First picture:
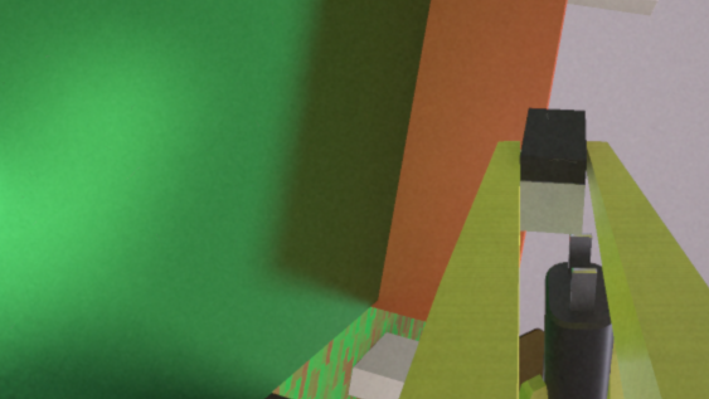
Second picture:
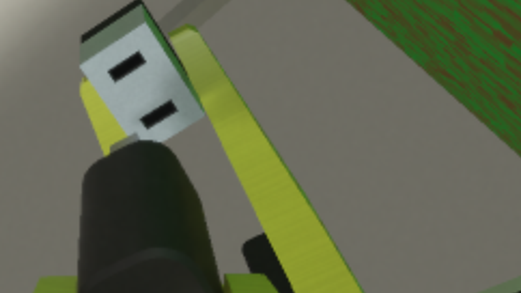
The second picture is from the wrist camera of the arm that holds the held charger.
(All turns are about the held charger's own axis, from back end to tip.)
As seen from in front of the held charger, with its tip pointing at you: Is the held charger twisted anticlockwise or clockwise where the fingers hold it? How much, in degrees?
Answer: 28.8 degrees clockwise
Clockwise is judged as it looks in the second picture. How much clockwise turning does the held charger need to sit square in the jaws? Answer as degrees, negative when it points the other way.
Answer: 28.8
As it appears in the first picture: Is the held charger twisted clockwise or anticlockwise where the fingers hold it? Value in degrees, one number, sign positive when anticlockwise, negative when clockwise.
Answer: -28.8
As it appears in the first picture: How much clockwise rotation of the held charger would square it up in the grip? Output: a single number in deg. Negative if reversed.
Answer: -28.8
